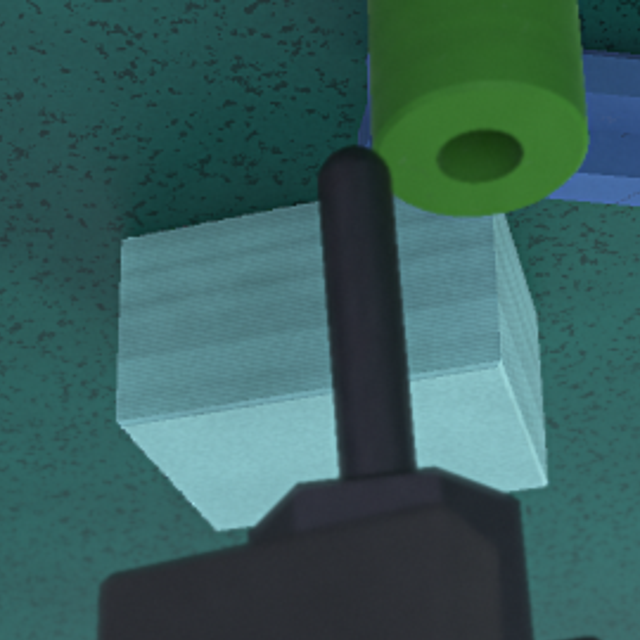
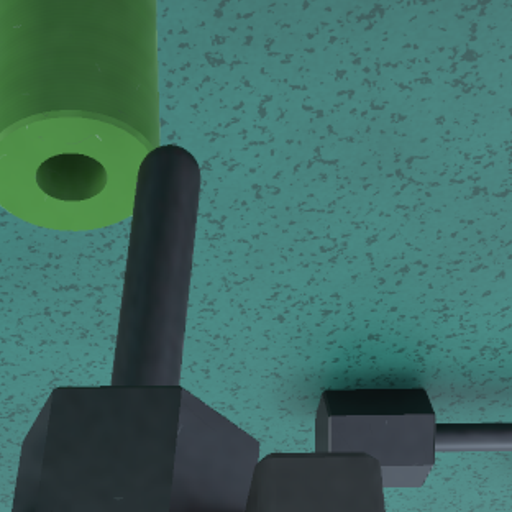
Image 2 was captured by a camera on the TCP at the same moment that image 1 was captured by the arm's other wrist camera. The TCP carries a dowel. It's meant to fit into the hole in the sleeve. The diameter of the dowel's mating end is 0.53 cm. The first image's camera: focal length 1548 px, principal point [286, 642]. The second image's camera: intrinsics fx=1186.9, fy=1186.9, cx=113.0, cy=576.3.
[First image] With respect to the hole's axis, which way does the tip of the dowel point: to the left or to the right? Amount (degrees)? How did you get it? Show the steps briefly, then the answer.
Tip at [352, 151]
20 mm back along its center line: [373, 414]
If it were straight, that would be at [358, 401]
The difference has a component of 13.5 px to the right
At about 14.76 px/mm, that's 13.5 / 14.76 = 0.9 mm
Its rear end leans asin(0.9 / 20) = 3° that way, so its tip points to the left
Answer: Left, 3°
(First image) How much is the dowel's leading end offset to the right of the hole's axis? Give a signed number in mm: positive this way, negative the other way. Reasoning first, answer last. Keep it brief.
Tip at [352, 151], hole at [480, 156]
Gap along the axis ≈ 2.8 mm
Pushed straight in, it lands at [351, 118]
Its miss has a component of 127.2 px to the left
Scale that way ≈ 13.7 px/mm
Offset = 127.2 / 13.7 = 9.3 mm
Answer: -9.3
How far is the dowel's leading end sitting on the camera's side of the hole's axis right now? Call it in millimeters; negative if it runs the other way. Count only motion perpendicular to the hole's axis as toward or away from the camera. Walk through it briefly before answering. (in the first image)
The first image: tip at [352, 151], hole at [480, 156]
The second image: tip at [172, 153], hole at [71, 177]
Let g be the gap along the axis, d the offset away from the first image's camera, and s the offset to the right in the first image
s ≈ -9.3 mm
In the first image it looks -1.2 mm out along the axis: 0.81 g + 0.59 d + 0.03 s = -1.2
In the second image it looks 8.4 mm across the axis (right is positive): -0.93 d - 0.36 s = 8.4
Solving: g = 2.8 mm, d = -5.4 mm
Answer: 5.4
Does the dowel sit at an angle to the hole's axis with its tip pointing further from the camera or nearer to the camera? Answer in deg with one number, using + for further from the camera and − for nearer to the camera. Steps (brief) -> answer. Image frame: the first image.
If it were straight, the dowel would be seen about 53° from end-on
It's seen about 59° from end-on
Its rear end leans 59 - 53 = 6° further from the camera, so its tip points nearer to the camera
Answer: -6
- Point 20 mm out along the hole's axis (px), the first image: [493, 395]
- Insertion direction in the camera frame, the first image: [-0.01, -0.94, 0.33]
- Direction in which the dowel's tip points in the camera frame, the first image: [-0.06, -0.97, 0.23]
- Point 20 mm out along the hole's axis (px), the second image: [70, 371]
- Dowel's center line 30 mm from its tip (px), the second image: [134, 473]
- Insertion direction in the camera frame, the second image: [-0.01, -0.93, 0.35]
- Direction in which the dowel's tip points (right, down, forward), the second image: [0.11, -0.93, 0.35]
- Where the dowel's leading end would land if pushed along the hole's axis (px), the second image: [171, 126]
